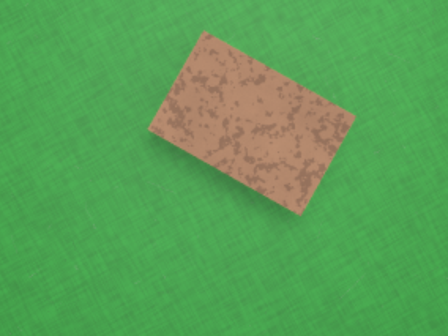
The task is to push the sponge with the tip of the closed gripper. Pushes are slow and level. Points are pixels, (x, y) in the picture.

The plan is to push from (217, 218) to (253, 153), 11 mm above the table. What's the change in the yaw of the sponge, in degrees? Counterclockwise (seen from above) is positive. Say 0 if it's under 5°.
16
